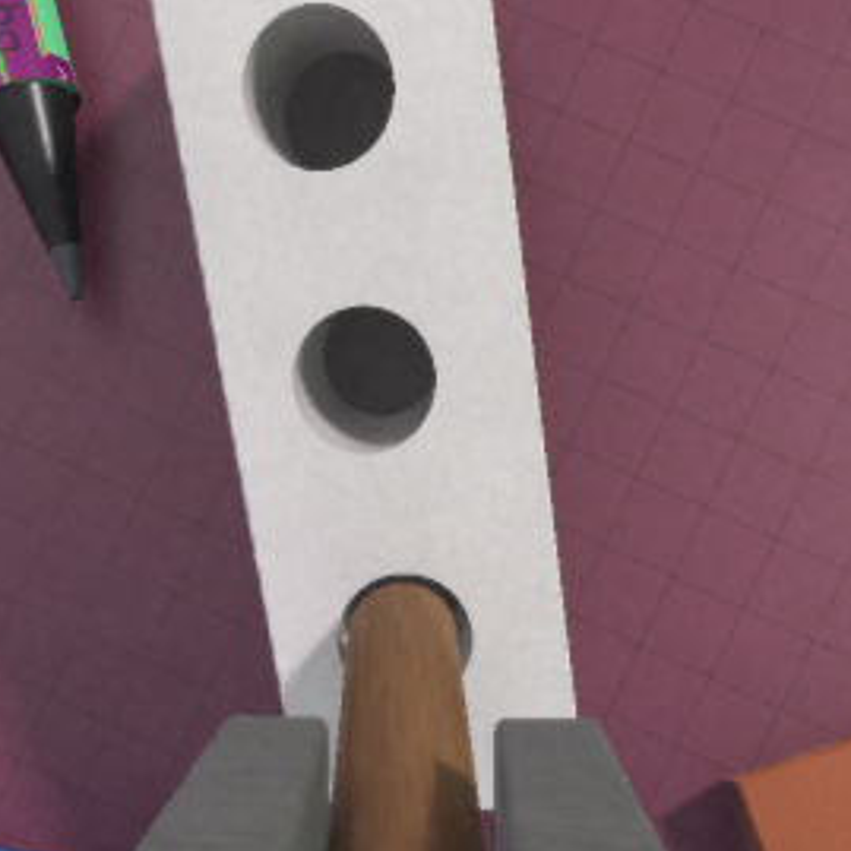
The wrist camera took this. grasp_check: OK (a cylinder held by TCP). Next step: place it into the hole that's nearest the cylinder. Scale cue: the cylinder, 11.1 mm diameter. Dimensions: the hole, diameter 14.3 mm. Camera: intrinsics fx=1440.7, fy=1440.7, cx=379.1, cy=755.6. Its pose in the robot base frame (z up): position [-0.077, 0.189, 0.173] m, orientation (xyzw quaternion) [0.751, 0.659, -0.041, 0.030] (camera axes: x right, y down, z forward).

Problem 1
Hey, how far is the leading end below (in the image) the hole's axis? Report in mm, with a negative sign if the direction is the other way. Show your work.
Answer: Leading end at [402, 631], hole at [404, 640]
Gap along the axis ≈ 1.4 mm
Pushed straight in, it lands at [402, 628]
Its miss has a component of 12.5 px toward the top of the picture
Scale that way ≈ 9.26 px/mm
Offset = 12.5 / 9.26 = 1.3 mm
So: -1.3
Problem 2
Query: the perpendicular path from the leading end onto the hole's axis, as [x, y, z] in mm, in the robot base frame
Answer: [1.3, 0.0, -0.5]
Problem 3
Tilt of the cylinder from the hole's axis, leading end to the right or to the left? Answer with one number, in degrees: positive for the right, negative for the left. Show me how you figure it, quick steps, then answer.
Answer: Leading end at [402, 631]
50 mm back along its center line: [405, 836]
If it were straight, that would be at [376, 807]
The difference has a component of 29.6 px to the right
At about 14.0 px/mm, that's 29.6 / 14.0 = 2.1 mm
Its tail end leans asin(2.1 / 50) = 2° that way, so its leading end points to the left
So: -2
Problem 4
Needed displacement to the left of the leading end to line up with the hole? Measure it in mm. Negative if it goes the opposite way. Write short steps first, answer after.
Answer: Leading end at [402, 631], hole at [404, 640]
Gap along the axis ≈ 1.4 mm
Pushed straight in, it lands at [402, 628]
Its miss has a component of 2.3 px to the left
Scale that way ≈ 9.53 px/mm
Offset = 2.3 / 9.53 = 0.2 mm
So: -0.2
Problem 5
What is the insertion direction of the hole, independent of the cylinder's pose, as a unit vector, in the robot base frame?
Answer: [-0.34, 0.00, -0.94]
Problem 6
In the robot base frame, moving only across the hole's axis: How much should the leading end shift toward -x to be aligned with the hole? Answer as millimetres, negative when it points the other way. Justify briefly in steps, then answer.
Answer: Move to the right ≈ 0.2 mm, along [0.15, 0.99, -0.05]
Move toward the bottom of the picture ≈ 1.3 mm, along [0.93, -0.16, -0.34]
x: 0.2 × 0.15 + 1.3 × 0.93 = 1.2 mm
So: -1.2
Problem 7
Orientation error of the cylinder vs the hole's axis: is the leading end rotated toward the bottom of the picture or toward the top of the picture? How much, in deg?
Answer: 3° up
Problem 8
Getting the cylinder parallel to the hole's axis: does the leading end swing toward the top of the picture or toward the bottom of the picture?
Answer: Down
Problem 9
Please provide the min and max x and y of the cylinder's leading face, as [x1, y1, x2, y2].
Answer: [363, 594, 440, 668]
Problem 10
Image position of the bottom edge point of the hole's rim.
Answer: [404, 705]
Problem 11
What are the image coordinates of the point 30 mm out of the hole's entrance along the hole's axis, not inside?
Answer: [392, 730]
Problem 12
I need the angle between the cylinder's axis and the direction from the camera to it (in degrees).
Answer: 17
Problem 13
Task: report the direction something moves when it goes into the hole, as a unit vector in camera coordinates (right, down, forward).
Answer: [0.05, -0.33, 0.94]
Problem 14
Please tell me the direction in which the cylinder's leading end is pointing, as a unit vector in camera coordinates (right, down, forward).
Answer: [0.01, -0.37, 0.93]
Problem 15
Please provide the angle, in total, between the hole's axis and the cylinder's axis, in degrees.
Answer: 4
